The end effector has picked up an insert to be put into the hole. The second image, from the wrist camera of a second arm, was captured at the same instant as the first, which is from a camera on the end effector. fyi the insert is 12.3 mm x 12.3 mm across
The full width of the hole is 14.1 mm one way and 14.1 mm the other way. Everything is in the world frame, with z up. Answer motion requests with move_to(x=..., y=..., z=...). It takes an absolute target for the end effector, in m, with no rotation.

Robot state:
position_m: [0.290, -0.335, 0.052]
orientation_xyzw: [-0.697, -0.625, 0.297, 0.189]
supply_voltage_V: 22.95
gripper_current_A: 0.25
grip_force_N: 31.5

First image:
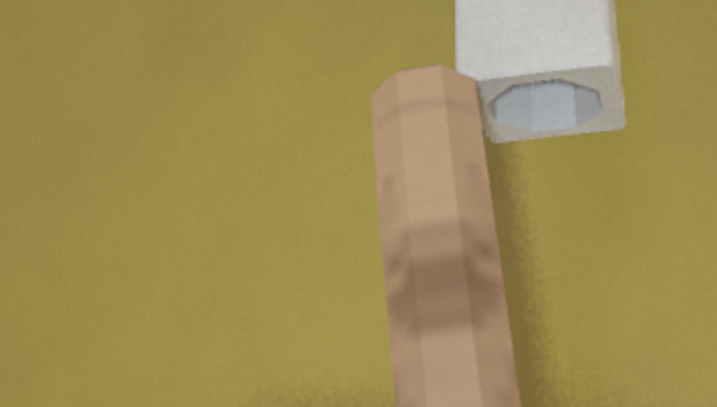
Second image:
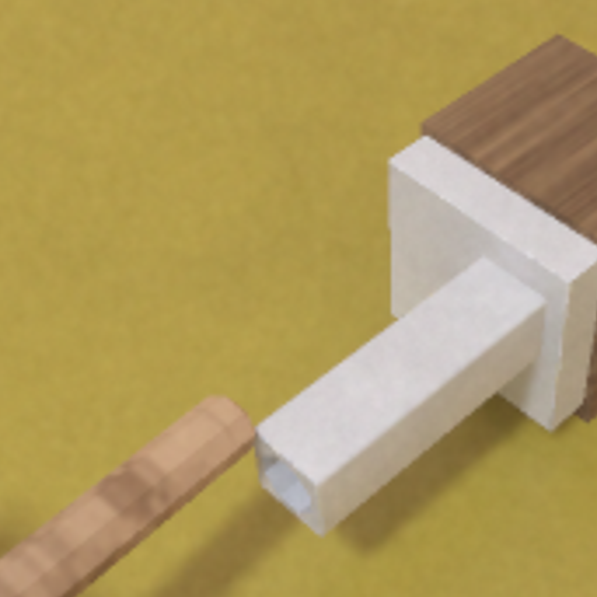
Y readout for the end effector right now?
-0.335 m
